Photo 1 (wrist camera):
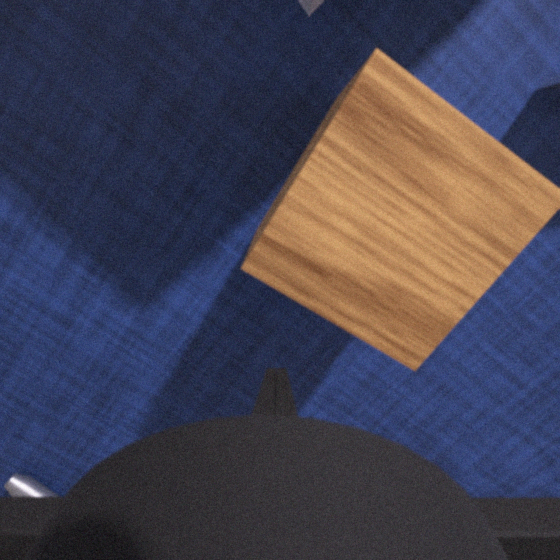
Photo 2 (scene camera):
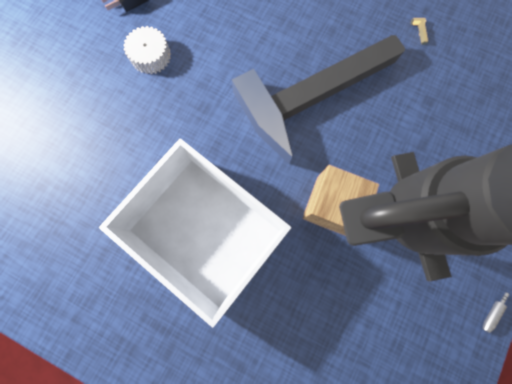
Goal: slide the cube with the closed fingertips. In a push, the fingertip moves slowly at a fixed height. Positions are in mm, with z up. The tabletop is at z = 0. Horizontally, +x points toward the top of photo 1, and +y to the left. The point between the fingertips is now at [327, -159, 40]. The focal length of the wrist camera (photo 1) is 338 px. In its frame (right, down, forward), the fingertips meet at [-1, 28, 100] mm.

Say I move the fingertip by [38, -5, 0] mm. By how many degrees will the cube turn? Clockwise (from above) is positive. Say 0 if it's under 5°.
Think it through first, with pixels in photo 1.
The push goes from [276, 372] to [293, 248].
In photo 1, it goes mostly up.
The center of mass is at [370, 216]. Projected to the push's height, it's at [384, 225].
The push's line passes left of the center of mass.
Pushing up, left of the center of mass, turns it clockwise.
Answer: 17

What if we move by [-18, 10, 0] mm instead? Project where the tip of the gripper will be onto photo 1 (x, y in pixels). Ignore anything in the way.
[244, 421]

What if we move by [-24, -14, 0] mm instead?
[321, 438]

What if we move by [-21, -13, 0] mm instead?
[319, 429]

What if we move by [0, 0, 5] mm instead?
[276, 383]

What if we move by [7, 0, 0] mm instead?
[276, 352]

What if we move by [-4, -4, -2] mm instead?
[289, 381]
